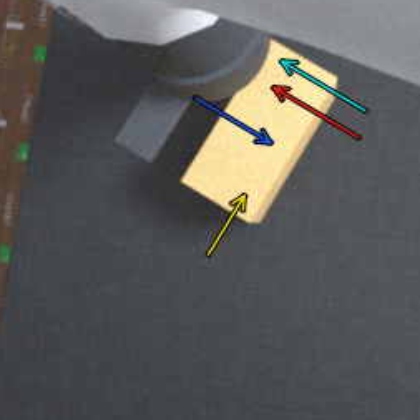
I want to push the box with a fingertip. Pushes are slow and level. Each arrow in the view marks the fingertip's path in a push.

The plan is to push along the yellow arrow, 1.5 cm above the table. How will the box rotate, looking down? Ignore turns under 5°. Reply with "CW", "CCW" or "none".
none
